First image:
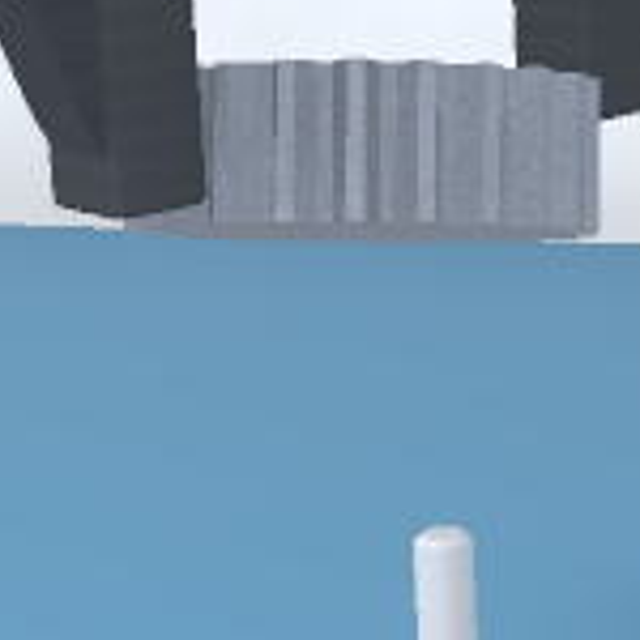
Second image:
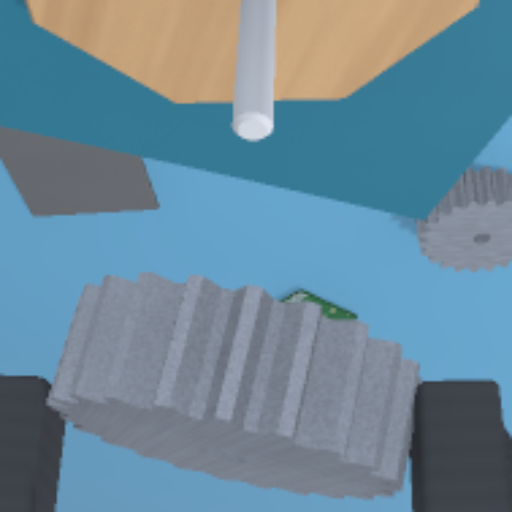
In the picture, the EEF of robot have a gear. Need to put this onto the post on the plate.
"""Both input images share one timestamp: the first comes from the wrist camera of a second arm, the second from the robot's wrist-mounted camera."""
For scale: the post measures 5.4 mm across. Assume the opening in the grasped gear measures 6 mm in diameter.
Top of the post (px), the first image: (442, 532)
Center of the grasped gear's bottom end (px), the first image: (360, 232)
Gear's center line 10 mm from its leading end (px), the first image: (361, 121)
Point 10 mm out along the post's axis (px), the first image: (436, 426)
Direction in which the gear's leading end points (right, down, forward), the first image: [-0.01, 1.00, 0.03]
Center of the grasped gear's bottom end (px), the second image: (248, 347)
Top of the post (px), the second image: (252, 130)
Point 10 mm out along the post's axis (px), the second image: (249, 191)
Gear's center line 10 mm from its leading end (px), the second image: (229, 425)
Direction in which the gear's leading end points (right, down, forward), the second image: [0.21, -0.89, 0.40]
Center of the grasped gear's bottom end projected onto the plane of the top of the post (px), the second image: (254, 176)
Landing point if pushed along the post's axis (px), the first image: (377, 512)
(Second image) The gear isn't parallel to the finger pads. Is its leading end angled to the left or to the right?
Right
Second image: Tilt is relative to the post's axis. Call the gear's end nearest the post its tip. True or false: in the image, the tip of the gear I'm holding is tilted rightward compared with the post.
True
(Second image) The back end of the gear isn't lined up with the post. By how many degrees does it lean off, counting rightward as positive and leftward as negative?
-11.3°
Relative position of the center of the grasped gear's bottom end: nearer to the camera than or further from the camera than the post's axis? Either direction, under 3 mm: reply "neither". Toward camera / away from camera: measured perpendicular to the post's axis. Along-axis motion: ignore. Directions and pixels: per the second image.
Further
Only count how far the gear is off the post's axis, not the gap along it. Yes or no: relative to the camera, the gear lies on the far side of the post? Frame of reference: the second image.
Yes
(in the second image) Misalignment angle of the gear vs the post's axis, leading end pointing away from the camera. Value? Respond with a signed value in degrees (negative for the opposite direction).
-10.2
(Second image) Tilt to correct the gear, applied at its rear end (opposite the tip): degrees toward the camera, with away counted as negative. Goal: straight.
10.2°
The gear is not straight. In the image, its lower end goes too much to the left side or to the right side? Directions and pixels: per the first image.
left
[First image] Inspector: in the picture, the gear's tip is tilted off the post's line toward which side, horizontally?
Left
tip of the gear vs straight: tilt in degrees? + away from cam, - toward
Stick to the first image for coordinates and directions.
-14.7°
